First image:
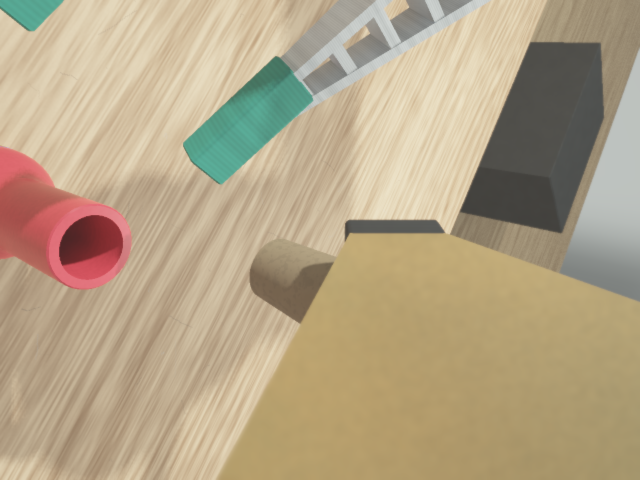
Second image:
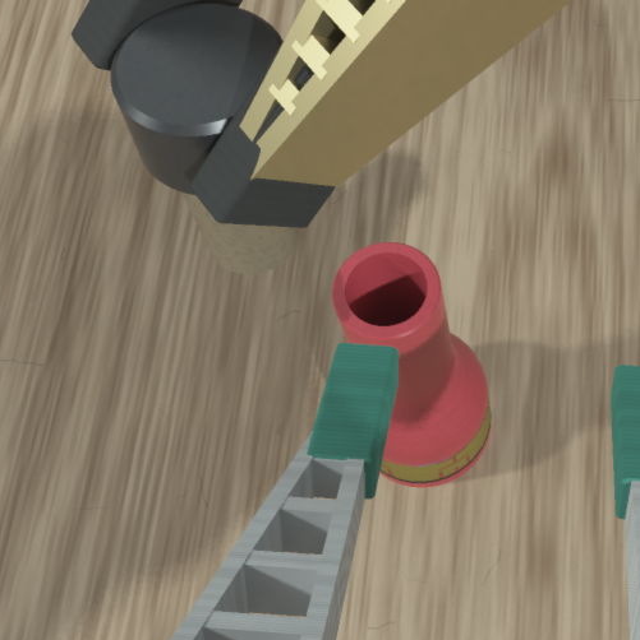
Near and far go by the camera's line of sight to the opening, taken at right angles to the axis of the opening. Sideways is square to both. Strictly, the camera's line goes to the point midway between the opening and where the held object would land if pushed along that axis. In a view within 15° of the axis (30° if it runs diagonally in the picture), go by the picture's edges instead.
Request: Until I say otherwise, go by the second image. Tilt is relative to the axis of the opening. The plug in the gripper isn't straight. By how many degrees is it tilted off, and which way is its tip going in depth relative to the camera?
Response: 4°, tip toward the camera

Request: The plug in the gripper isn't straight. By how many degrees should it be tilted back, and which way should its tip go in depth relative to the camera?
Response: 4°, tip away from the camera

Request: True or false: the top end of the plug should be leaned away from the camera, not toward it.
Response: False

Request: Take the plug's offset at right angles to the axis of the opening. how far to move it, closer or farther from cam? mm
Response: farther, 5 mm

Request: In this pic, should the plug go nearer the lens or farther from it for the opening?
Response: Farther

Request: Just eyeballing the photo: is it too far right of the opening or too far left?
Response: It's too far left.

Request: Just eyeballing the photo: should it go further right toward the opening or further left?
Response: It should go further right.

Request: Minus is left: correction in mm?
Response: 18 mm

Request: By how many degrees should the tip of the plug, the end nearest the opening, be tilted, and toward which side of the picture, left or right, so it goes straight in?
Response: 4° to the right

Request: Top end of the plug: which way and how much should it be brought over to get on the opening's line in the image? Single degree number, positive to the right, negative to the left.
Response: -4°
